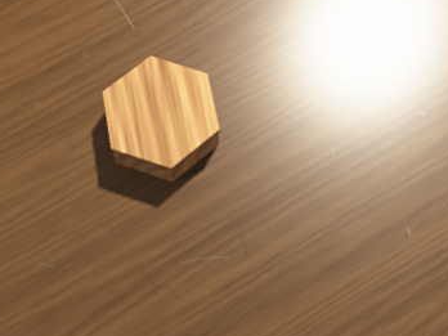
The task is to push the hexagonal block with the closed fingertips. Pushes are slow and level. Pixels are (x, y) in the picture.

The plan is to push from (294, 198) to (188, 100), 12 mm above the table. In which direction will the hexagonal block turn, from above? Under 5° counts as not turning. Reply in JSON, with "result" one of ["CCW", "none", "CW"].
{"result": "CCW"}
